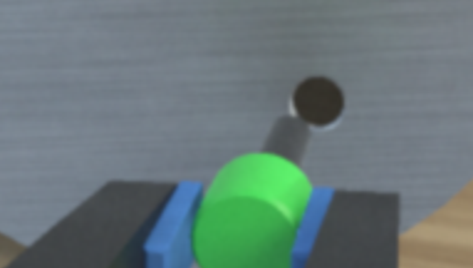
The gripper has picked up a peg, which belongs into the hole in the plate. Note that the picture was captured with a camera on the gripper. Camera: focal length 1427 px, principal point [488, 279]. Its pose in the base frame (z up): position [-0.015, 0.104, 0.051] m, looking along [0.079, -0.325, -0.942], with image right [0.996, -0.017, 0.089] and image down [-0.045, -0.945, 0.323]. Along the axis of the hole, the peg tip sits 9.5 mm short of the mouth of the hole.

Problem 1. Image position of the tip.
[290, 135]

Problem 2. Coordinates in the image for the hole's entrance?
[318, 102]

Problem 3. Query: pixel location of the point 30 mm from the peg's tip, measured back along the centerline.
[253, 225]

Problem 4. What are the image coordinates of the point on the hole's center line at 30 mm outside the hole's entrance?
[311, 160]

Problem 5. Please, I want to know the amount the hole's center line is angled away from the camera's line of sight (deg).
12 degrees

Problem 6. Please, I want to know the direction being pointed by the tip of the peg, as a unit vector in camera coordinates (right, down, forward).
[0.00, -0.40, 0.92]

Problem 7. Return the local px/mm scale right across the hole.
7.9

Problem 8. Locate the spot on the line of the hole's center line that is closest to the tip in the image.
[316, 119]

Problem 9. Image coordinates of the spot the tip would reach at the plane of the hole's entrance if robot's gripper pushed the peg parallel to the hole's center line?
[293, 118]

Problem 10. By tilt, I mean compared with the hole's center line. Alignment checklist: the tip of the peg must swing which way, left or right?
left

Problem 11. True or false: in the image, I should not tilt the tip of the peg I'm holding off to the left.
False

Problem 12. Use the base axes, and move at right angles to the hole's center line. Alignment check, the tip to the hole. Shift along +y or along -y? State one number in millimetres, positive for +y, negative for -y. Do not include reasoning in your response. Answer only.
1.9

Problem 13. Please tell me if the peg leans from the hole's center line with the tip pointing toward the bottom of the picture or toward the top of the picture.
up

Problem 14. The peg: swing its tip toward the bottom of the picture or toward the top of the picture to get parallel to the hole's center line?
down

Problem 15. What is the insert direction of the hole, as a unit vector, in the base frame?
[0.00, 0.00, -1.00]

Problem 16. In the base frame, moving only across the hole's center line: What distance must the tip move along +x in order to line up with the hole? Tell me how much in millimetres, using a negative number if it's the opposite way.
3.3

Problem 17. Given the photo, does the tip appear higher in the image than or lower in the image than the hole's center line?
lower

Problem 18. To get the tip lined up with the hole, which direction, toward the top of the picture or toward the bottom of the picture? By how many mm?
up, 1.9 mm

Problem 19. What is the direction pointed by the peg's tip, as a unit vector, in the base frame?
[0.09, 0.08, -0.99]
